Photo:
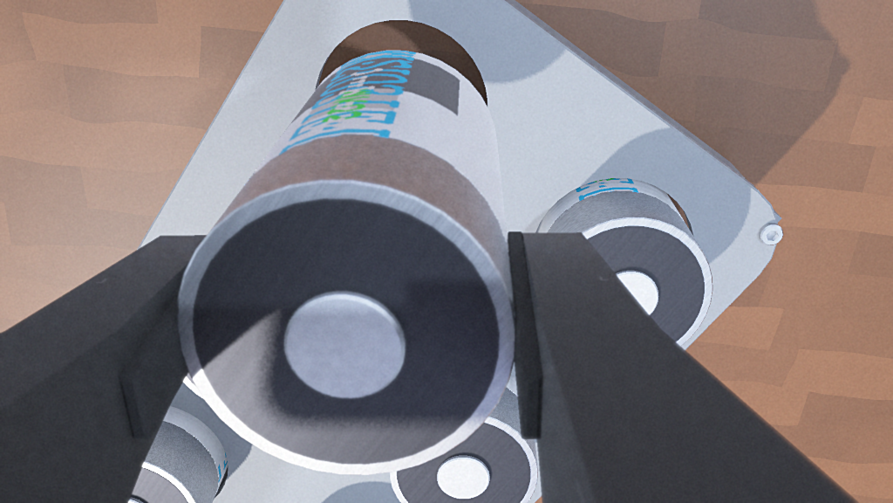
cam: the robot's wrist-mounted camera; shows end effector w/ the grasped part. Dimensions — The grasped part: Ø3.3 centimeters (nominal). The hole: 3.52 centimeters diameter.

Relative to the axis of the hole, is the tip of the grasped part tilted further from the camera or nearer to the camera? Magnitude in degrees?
0 degrees
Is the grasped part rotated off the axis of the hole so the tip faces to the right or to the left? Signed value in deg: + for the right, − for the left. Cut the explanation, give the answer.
0
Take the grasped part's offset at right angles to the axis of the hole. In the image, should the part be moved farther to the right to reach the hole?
No
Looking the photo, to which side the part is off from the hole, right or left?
Right
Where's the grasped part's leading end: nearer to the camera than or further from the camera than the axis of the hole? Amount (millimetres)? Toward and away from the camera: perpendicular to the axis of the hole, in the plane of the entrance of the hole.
Nearer, 1.8 mm
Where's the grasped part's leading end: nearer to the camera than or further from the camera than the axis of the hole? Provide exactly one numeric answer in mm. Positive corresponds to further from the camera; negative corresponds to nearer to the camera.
-1.8
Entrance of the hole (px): (400, 109)
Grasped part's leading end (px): (398, 150)
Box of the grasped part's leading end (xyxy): [300, 49, 497, 240]
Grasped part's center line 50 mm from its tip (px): (360, 289)
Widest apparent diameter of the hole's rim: 175 px
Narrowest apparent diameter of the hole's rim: 168 px
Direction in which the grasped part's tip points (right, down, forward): [0.03, -0.42, 0.91]
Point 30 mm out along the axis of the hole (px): (386, 155)
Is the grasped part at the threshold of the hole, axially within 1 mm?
No
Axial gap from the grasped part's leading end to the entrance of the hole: 30.8 mm
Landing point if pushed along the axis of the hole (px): (411, 103)
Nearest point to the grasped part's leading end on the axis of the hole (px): (385, 157)
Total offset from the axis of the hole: 2.4 mm
